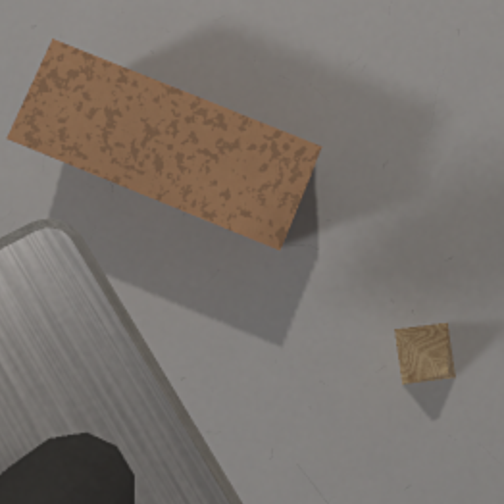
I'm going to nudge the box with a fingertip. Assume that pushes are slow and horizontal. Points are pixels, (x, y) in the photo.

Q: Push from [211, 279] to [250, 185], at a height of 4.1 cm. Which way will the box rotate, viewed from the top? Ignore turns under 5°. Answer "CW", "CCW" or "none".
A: CCW
